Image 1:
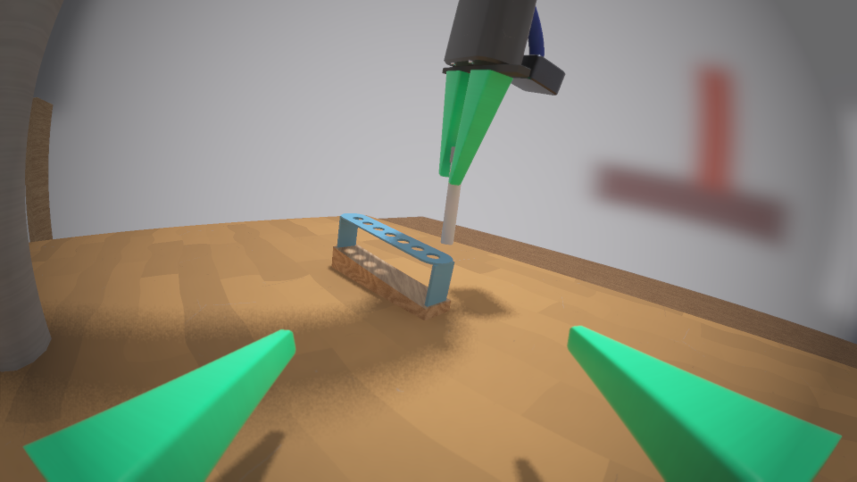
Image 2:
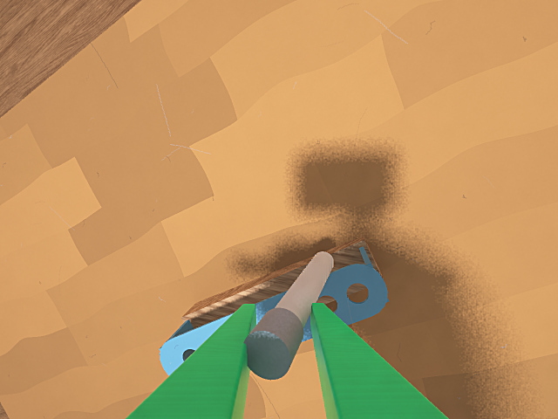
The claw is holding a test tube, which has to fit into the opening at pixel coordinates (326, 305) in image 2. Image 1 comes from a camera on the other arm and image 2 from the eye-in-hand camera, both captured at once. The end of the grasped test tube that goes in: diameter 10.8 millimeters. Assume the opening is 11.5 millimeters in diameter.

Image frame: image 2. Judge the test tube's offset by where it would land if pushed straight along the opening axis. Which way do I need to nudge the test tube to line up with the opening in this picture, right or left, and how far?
Right, 2 mm
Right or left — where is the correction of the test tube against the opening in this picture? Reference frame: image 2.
Right
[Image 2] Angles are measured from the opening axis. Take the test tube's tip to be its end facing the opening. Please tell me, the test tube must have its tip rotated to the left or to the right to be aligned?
To the left.
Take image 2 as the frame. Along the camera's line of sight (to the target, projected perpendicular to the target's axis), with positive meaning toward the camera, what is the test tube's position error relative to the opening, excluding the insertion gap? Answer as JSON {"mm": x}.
{"mm": 26}
